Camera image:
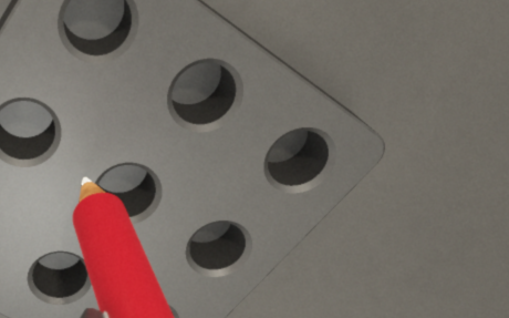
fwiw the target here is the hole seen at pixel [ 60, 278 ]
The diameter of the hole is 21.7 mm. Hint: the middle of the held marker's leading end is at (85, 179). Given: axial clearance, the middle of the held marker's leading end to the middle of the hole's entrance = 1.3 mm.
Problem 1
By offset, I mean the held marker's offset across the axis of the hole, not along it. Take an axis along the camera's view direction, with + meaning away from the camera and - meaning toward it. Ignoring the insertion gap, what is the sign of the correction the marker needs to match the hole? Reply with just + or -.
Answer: +
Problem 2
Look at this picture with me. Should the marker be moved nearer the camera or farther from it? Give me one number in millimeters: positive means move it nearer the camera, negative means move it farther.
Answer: -42.6 mm
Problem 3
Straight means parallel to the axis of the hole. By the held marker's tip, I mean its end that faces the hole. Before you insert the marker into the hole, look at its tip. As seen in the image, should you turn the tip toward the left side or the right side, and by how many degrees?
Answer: The right side, 6.4 degrees
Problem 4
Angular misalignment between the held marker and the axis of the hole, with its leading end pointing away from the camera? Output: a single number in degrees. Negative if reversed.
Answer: -3.4
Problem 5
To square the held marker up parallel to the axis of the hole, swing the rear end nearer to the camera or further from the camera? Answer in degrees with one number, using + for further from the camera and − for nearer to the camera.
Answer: -3.4
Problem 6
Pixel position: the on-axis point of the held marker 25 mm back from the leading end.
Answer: (99, 217)
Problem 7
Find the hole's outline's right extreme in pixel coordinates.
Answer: (87, 276)
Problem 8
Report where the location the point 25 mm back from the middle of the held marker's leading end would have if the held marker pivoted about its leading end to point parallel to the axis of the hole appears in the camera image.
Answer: (90, 214)
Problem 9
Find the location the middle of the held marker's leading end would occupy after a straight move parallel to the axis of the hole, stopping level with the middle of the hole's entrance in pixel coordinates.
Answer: (84, 178)
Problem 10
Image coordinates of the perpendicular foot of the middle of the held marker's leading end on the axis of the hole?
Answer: (60, 280)
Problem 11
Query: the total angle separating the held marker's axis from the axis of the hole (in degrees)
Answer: 7.3
